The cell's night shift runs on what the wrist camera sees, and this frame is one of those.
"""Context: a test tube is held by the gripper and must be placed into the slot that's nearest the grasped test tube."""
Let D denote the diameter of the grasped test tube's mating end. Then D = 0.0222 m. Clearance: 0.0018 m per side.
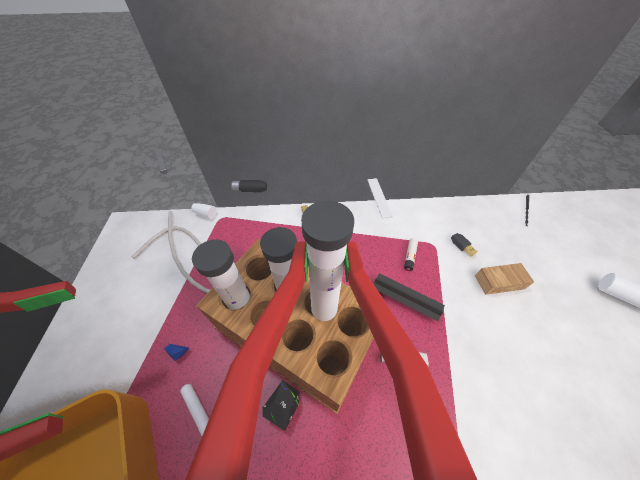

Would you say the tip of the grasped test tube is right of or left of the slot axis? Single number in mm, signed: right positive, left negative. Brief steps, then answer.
Tip at (324, 308), slot at (318, 301)
Gap along the axis ≈ 2.2 mm
Pushed straight in, it lands at (324, 309)
Its miss has a component of 5.4 px right
Scale that way ≈ 1.15 px/mm
Offset = 5.4 / 1.15 = 4.7 mm
=> 4.7
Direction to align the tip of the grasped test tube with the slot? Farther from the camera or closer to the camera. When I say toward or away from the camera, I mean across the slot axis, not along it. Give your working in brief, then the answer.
Tip at (324, 308), slot at (318, 301)
Gap along the axis ≈ 2.2 mm
Pushed straight in, it lands at (324, 309)
Its miss has a component of 8.6 px closer to the camera
Scale that way ≈ 1.09 px/mm
Offset = 8.6 / 1.09 = 7.9 mm
=> Farther
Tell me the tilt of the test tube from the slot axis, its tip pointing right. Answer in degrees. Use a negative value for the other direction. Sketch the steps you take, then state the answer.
Tip at (324, 308)
50 mm back along its center line: (325, 281)
If it were straight, that would be at (324, 280)
The difference has a component of 0.6 px right
At about 1.42 px/mm, that's 0.6 / 1.42 = 0.4 mm
Its tail end leans asin(0.4 / 50) = 0° that way
=> 0
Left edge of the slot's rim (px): (304, 301)
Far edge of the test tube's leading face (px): (324, 297)
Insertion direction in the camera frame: [0.01, 0.60, 0.80]
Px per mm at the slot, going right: 1.1
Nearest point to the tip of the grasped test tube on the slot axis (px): (318, 300)
